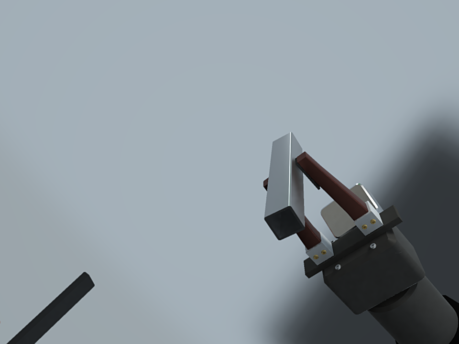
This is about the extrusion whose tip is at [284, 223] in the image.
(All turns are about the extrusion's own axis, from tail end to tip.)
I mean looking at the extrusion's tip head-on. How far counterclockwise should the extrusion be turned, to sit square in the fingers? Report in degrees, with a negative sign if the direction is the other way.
+8.5
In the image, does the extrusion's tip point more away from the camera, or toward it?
toward
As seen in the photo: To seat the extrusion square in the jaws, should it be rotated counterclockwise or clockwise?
counterclockwise
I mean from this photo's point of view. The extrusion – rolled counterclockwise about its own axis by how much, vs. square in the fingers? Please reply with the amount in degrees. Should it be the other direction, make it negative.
-8.5
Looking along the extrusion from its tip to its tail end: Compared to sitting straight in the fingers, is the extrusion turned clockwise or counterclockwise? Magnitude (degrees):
clockwise, 8.5°
